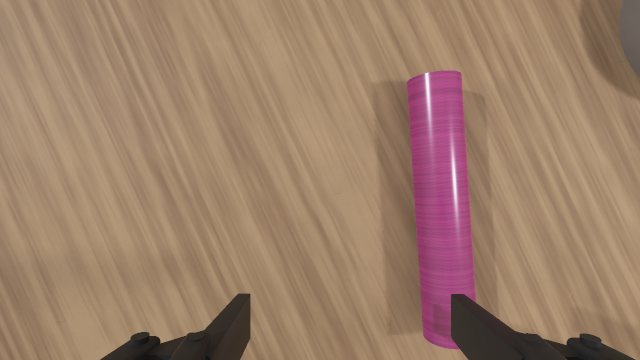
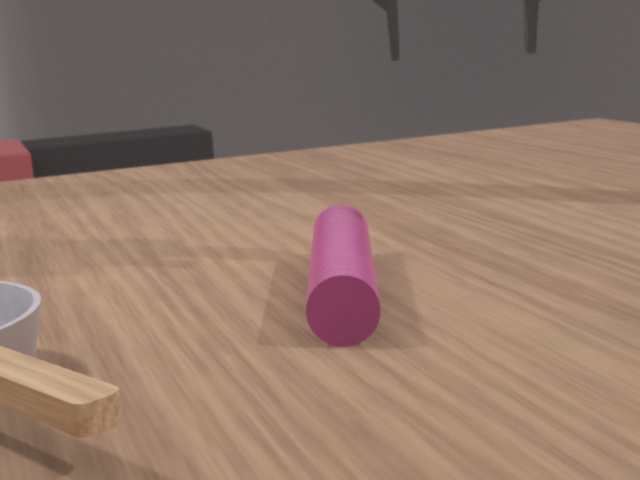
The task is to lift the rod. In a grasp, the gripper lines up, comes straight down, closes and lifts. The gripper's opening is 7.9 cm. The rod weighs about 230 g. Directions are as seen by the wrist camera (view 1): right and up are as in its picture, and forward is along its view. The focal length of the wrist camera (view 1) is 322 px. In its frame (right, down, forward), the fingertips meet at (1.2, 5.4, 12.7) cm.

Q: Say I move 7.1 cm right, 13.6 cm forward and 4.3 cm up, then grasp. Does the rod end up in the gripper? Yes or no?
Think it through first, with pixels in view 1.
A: Open fingertips: (372, 193) and (470, 193)
Their height above the table: 0.8 cm
Way in: clear.
The fingers overlap it by 3.2 cm from their tips.
Width at the pads: 4.1 cm
Once gripped, the pads press on it head-on.
Weight: about 230 g
Center of mass: (441, 207), 1.0 cm horizontally from the middle of where it's gripped
The pads can hold that.
Answer: Yes

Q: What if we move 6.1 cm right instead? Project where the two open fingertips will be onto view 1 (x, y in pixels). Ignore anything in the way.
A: (404, 315) and (606, 316)

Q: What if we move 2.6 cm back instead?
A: (232, 351) and (485, 352)

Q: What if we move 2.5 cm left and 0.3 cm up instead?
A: (187, 308) and (387, 309)

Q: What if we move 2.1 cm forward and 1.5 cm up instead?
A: (260, 263) and (432, 263)

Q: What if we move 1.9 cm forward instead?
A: (259, 298) and (434, 298)

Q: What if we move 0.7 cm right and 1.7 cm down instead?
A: (267, 357) and (468, 358)

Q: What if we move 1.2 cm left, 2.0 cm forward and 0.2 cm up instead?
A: (233, 293) and (407, 294)

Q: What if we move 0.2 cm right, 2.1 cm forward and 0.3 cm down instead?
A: (265, 302) and (437, 302)
